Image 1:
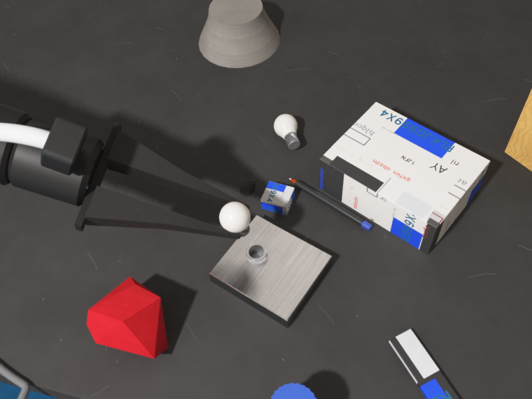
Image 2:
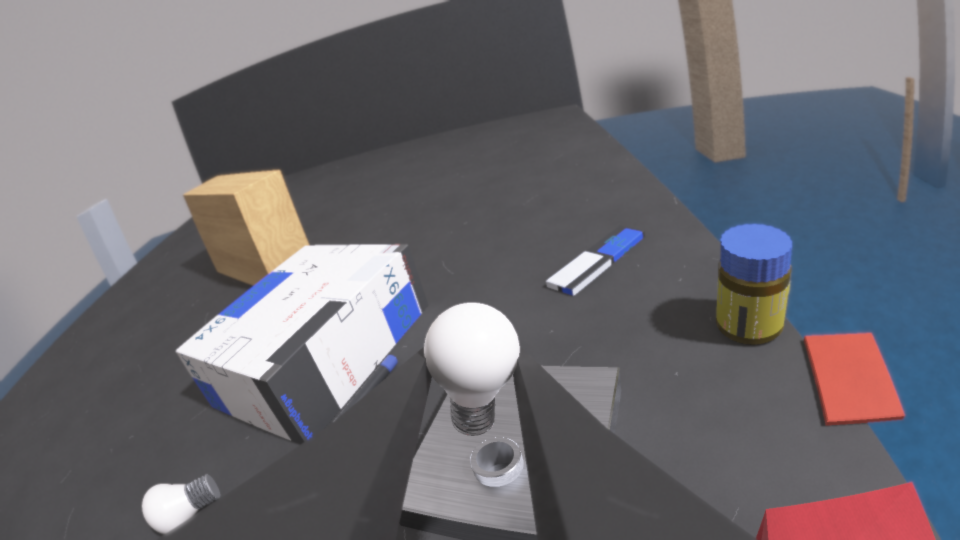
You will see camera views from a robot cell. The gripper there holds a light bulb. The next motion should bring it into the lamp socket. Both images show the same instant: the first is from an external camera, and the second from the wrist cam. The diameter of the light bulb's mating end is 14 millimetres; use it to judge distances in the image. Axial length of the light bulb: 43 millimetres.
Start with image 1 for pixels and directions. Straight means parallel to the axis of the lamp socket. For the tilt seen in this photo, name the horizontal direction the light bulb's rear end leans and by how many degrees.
Left, 9°
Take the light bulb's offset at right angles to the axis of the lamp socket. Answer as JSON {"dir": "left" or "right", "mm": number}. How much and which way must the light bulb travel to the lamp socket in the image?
{"dir": "right", "mm": 9.7}
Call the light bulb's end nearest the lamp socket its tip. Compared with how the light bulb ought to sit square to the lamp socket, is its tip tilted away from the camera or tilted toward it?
Away from the camera
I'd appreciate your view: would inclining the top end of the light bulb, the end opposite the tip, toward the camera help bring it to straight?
No
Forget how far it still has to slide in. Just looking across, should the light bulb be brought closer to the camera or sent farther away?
closer
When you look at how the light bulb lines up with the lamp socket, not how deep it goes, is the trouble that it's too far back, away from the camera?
Yes
